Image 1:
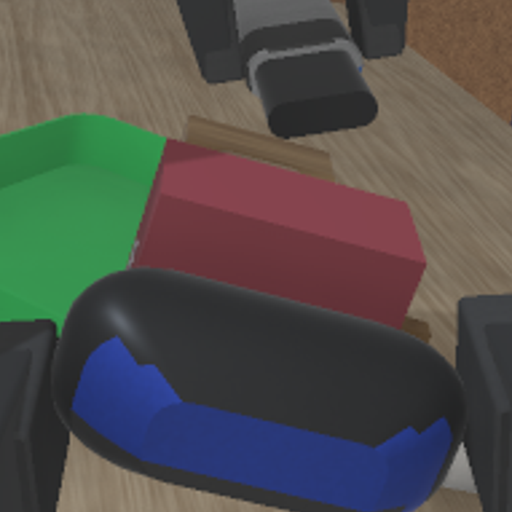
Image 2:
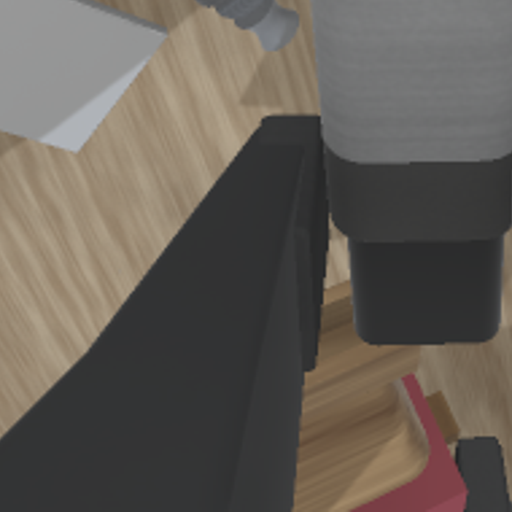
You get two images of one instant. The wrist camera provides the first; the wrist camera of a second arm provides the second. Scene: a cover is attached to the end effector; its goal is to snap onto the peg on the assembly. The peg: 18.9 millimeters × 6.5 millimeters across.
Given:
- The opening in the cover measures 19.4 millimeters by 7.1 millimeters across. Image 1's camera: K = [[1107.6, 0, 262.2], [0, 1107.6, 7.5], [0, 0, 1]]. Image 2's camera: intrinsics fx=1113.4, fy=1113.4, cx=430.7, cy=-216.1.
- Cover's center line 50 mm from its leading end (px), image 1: [259, 354]
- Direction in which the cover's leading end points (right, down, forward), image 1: [-0.03, -0.32, 0.95]
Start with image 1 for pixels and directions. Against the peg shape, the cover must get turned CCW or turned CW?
CCW
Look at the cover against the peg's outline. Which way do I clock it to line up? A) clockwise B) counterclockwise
B
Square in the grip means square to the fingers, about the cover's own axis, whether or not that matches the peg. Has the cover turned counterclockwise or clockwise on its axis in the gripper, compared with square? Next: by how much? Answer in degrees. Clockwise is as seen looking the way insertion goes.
Clockwise, 20°
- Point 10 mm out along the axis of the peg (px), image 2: [428, 364]
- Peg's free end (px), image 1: [323, 115]
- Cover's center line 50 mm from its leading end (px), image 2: [321, 501]
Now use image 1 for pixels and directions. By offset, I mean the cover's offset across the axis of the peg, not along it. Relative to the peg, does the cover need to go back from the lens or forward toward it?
Forward toward the lens, 1.1 mm.
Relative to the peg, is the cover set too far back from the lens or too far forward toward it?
Too far back from the lens, 1.1 mm.
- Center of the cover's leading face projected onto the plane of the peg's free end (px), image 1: [246, 146]
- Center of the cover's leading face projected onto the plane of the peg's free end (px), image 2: [323, 297]
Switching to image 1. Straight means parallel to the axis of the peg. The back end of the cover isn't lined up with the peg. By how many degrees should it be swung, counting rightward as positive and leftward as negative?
+5°
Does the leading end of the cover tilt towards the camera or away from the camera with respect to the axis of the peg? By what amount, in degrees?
Towards, 1°
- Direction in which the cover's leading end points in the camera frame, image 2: [0.07, -0.82, -0.56]
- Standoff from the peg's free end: 7.5 mm
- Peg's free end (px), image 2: [427, 320]
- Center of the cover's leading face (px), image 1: [250, 164]
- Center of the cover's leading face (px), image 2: [326, 331]
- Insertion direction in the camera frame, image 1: [-0.10, -0.27, 0.96]
